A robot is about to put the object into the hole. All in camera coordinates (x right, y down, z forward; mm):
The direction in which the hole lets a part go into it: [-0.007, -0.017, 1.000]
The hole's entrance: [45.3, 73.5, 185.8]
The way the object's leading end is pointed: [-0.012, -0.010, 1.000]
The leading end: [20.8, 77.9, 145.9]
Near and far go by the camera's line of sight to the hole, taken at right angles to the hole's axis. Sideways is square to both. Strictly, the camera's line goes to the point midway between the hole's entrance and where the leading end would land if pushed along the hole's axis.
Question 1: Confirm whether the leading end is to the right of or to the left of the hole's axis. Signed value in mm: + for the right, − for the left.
-24
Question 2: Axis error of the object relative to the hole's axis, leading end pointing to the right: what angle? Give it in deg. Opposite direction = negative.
0
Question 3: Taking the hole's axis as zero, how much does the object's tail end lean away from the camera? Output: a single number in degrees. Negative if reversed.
0
